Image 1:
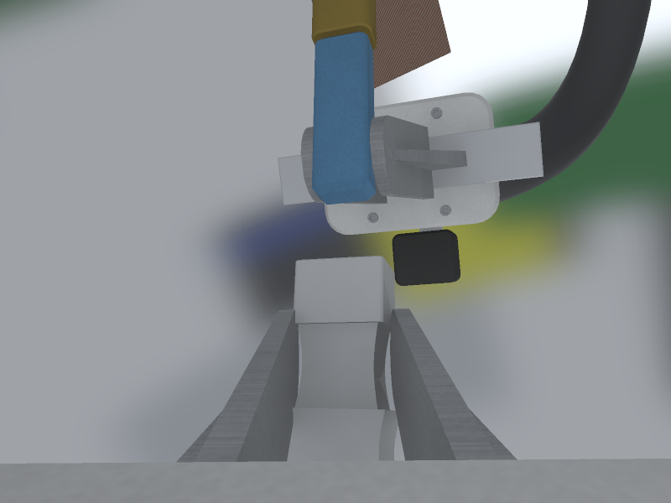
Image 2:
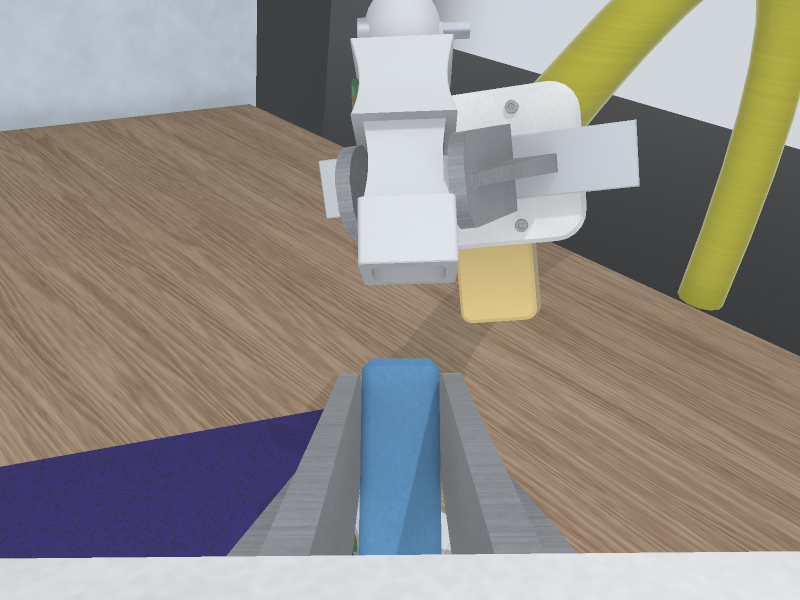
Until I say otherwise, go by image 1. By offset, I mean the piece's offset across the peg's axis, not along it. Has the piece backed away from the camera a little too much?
No
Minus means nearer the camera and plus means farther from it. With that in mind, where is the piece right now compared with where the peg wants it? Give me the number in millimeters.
-3.8 mm
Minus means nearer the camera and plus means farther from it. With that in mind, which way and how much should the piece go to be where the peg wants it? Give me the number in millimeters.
+3.8 mm
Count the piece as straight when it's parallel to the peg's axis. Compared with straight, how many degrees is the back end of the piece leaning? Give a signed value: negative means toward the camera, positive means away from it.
+2°
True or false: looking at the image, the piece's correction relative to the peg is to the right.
False
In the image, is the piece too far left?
No
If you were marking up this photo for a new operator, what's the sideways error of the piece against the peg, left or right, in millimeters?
Right, 0.7 mm
